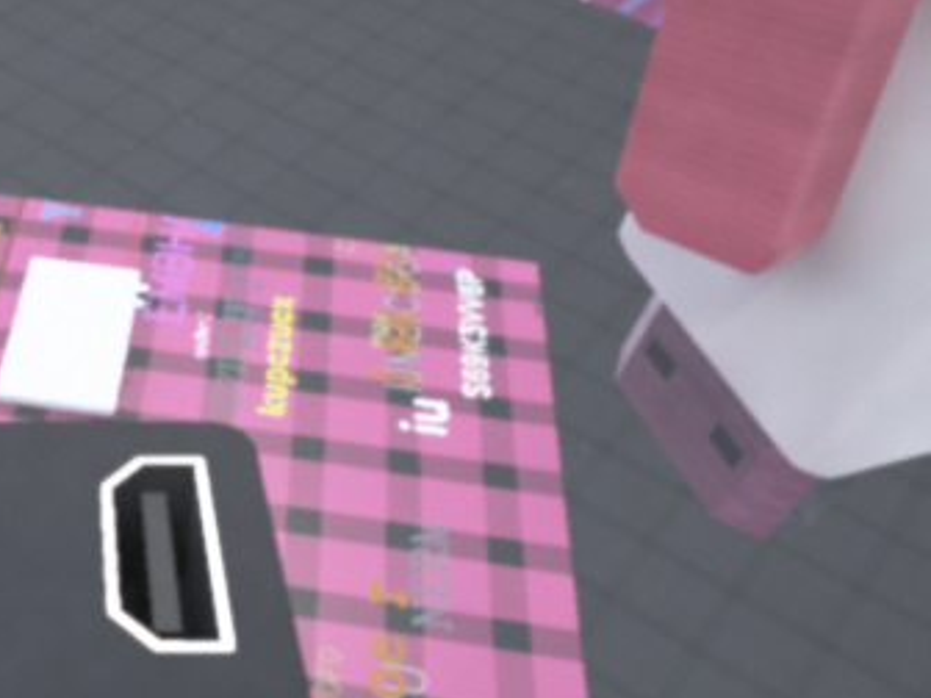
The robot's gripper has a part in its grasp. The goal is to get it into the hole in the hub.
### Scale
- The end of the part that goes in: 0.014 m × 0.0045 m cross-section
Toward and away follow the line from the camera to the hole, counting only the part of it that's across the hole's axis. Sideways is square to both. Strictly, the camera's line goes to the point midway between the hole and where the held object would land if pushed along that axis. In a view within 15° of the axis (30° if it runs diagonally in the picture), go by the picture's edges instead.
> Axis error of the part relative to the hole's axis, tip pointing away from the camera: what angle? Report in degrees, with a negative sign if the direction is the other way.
16

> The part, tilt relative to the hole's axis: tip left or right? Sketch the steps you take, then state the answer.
Tip at (694, 439)
20 mm back along its center line: (891, 168)
If it were straight, that would be at (826, 96)
The difference has a component of 59.8 px right
At about 24.96 px/mm, that's 59.8 / 24.96 = 2.4 mm
Its back end leans asin(2.4 / 20) = 7° that way, so its tip points left
Answer: left

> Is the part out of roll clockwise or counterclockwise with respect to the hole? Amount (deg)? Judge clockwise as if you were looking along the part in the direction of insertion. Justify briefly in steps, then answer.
Across its tip, its midline runs from (627, 348) to (769, 540)
Matched to the hole, that would run from (659, 345) to (733, 544)
So it's rolled about 17° counterclockwise
Answer: counterclockwise, 17°

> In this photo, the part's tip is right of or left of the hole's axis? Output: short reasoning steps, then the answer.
Tip at (694, 439), hole at (161, 546)
Gap along the axis ≈ 2.1 mm
Pushed straight in, it lands at (683, 469)
Its miss has a component of 489.2 px right
Scale that way ≈ 18.84 px/mm
Offset = 489.2 / 18.84 = 26.0 mm
Answer: right

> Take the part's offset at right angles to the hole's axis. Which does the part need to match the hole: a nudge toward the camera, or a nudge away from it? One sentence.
It needs a nudge toward the camera.

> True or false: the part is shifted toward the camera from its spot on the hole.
False

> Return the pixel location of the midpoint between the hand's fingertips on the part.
(796, 210)

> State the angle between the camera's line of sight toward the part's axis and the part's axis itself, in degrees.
45°

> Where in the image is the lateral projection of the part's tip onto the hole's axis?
(163, 515)
